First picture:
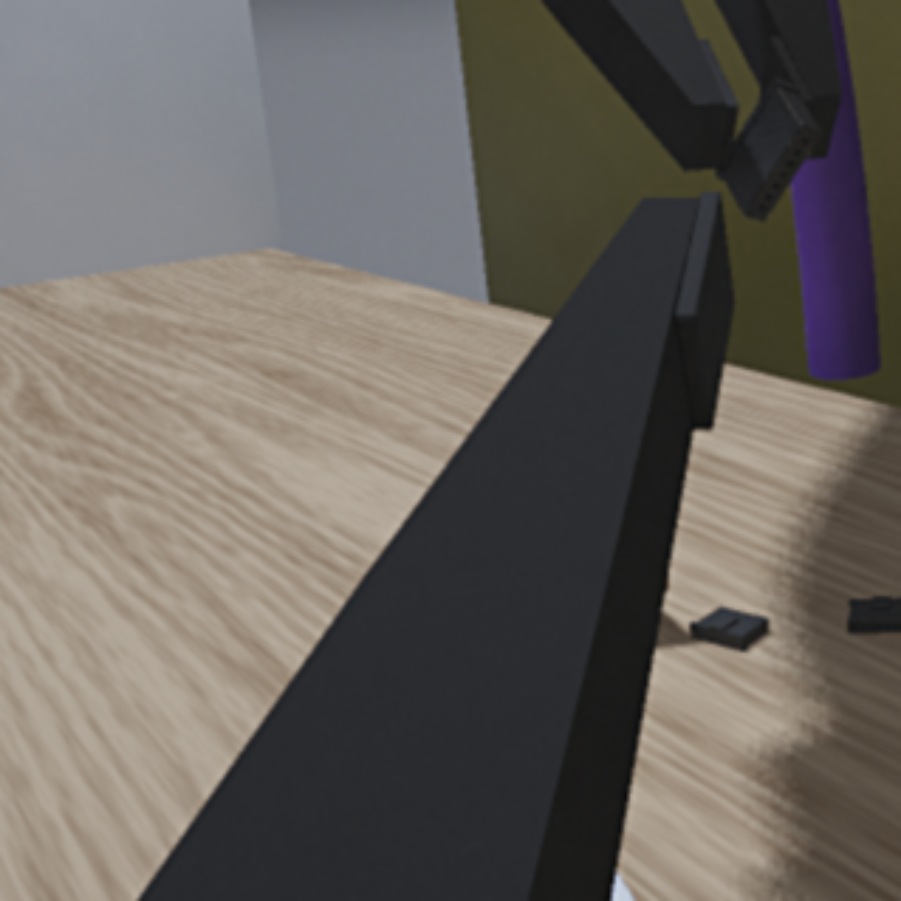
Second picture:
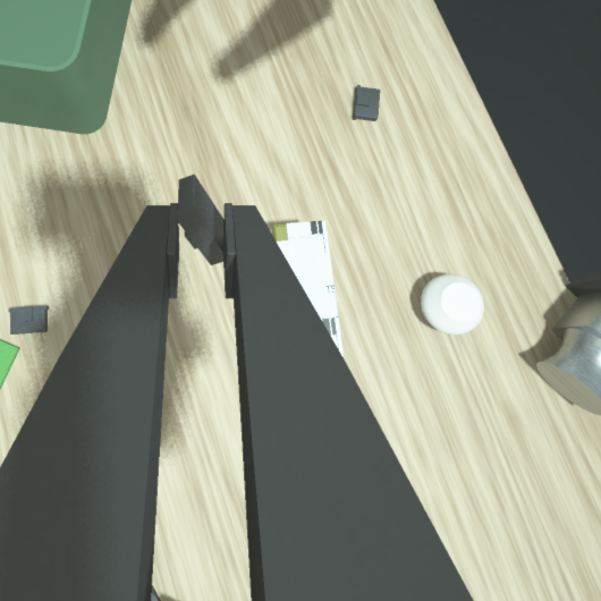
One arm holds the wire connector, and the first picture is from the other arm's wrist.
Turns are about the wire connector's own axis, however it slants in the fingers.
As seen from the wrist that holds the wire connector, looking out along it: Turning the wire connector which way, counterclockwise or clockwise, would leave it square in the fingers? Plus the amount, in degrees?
Clockwise, 25.7°
